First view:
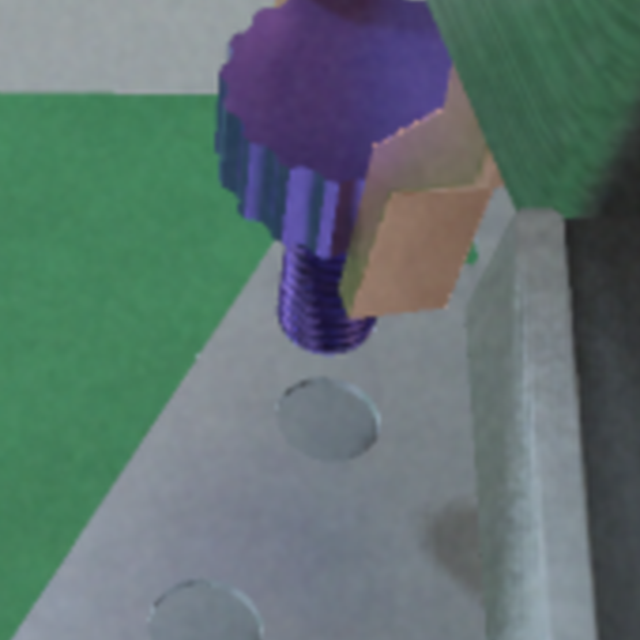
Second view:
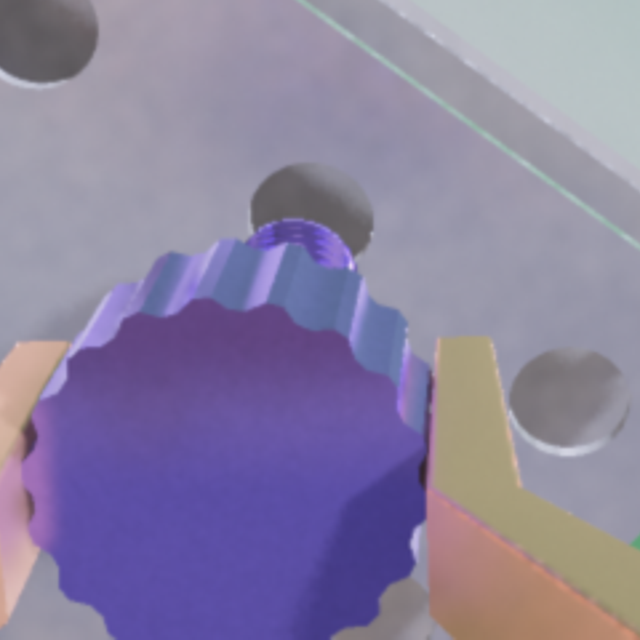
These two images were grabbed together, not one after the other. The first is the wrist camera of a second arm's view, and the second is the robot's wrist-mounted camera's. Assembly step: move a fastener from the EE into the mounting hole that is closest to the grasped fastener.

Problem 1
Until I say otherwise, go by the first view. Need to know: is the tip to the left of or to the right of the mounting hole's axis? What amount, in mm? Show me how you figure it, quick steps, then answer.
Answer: Tip at (326, 318), mounting hole at (328, 418)
Gap along the axis ≈ 19.7 mm
Pushed straight in, it lands at (303, 416)
Its miss has a component of 25.3 px to the left
Scale that way ≈ 7.89 px/mm
Offset = 25.3 / 7.89 = 3.2 mm
So: left, 3.2 mm
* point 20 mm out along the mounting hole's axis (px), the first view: (354, 319)
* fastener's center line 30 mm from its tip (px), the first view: (352, 139)
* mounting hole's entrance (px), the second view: (310, 221)
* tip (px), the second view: (295, 276)
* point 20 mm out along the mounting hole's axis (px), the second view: (287, 308)
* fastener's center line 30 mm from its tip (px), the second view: (245, 431)
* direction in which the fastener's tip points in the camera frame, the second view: [0.01, -0.22, 0.98]
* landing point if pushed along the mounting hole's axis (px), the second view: (317, 193)
